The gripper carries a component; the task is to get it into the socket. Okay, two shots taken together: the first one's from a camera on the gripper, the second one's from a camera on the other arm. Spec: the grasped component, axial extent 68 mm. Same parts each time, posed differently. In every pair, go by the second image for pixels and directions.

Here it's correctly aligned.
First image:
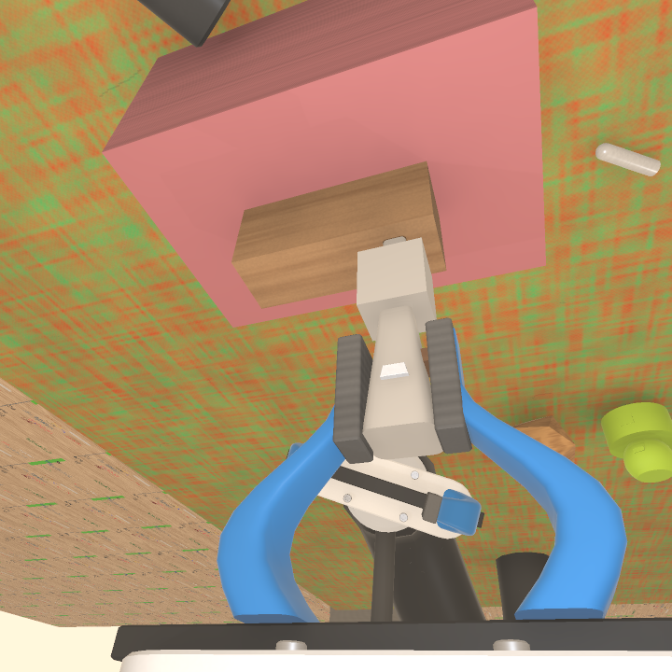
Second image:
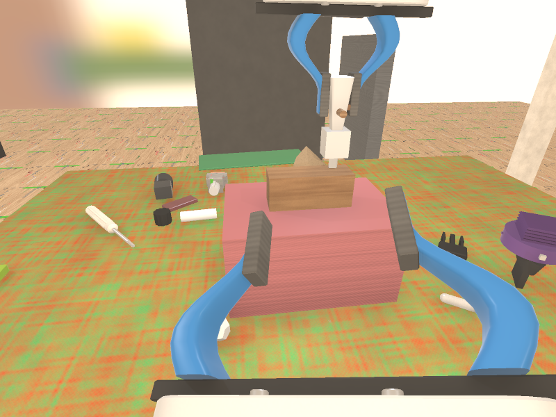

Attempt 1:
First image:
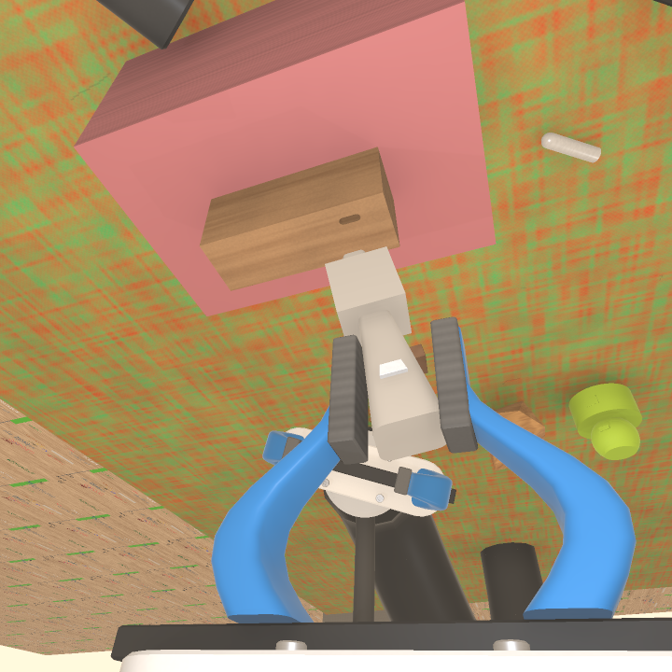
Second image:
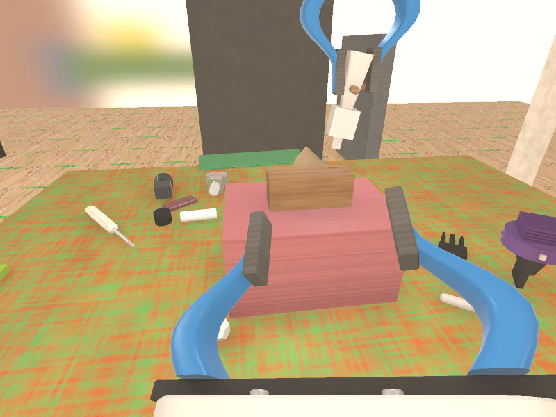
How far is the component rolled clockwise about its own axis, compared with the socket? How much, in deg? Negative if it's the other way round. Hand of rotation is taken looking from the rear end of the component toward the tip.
7

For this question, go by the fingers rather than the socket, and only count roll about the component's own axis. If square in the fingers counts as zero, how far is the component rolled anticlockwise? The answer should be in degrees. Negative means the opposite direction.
-7
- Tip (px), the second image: (335, 148)
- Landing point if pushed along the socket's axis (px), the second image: (333, 168)

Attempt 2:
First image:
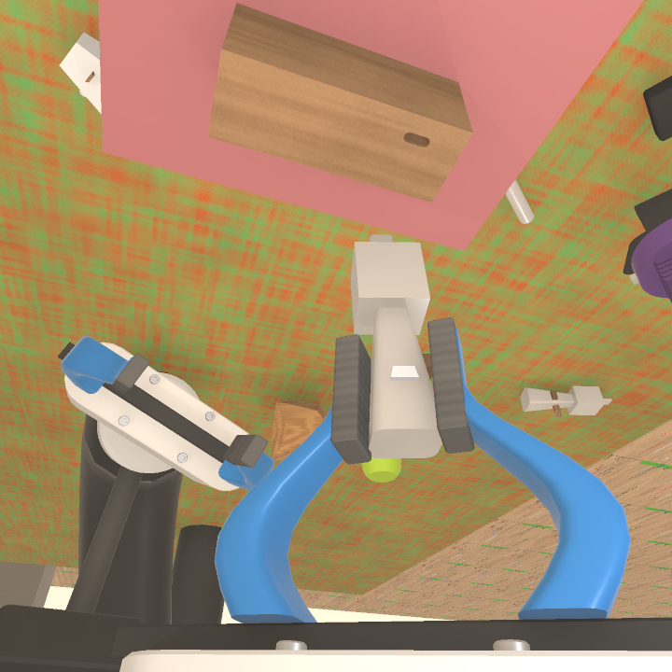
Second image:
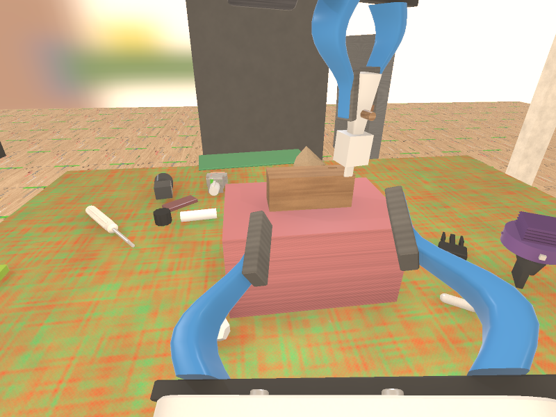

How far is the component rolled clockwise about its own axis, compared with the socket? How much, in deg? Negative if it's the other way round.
-16

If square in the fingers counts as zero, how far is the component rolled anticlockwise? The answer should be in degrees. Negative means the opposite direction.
-22
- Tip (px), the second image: (348, 176)
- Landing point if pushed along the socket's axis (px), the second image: (347, 182)

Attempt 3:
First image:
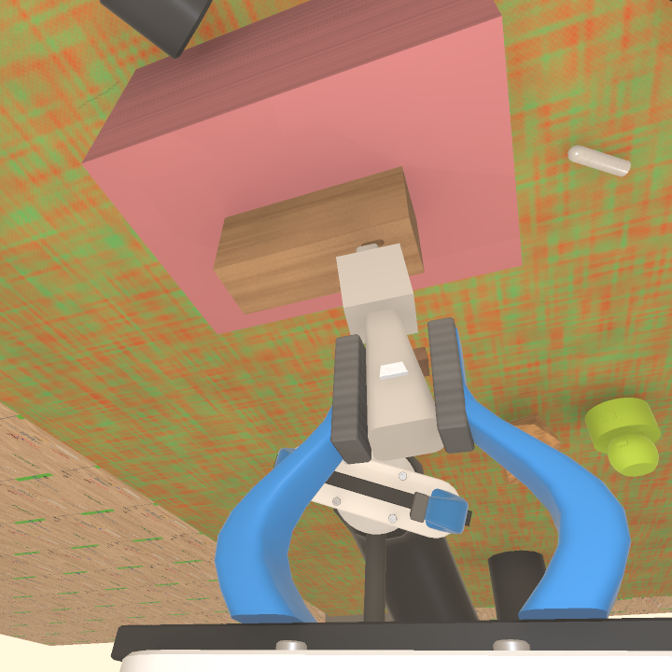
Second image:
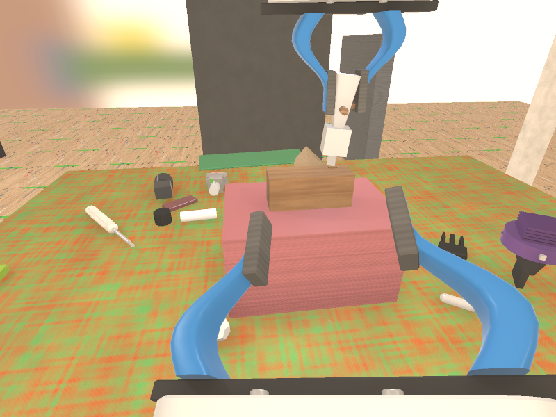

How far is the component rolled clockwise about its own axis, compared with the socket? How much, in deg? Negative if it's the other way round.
8

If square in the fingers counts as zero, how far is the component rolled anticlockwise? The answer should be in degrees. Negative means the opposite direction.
-8
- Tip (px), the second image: (330, 165)
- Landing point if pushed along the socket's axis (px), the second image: (330, 167)

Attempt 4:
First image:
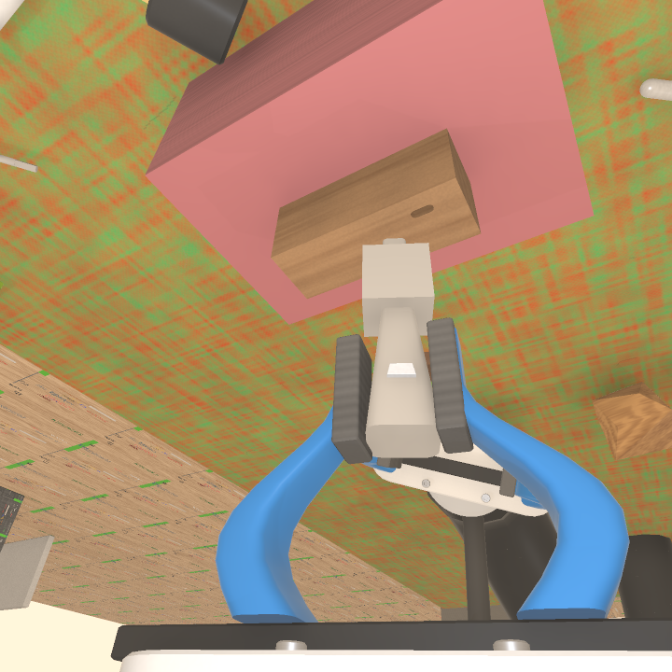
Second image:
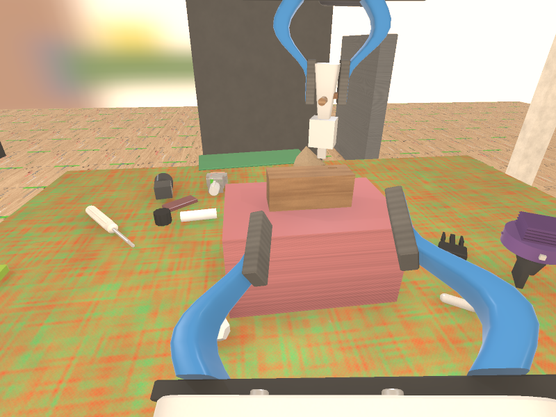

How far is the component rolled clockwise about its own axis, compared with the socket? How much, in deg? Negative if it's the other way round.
25

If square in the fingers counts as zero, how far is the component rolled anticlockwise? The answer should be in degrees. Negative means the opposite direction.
-14
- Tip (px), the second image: (321, 158)
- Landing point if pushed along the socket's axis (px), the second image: (320, 168)

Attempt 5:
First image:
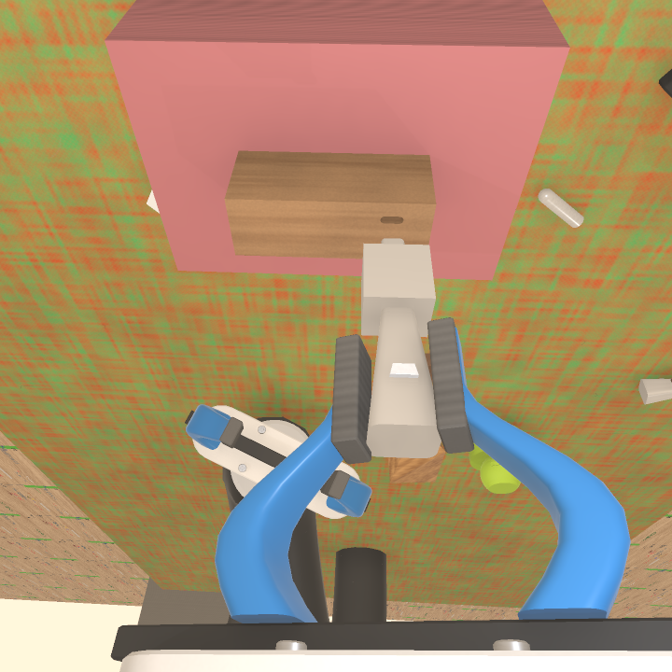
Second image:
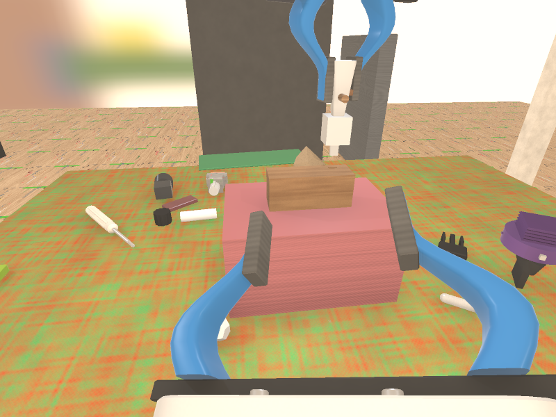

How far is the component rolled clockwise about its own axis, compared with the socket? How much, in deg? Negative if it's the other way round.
0

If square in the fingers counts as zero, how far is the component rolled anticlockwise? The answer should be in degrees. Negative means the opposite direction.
-19
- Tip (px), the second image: (333, 155)
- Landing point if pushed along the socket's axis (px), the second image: (332, 167)
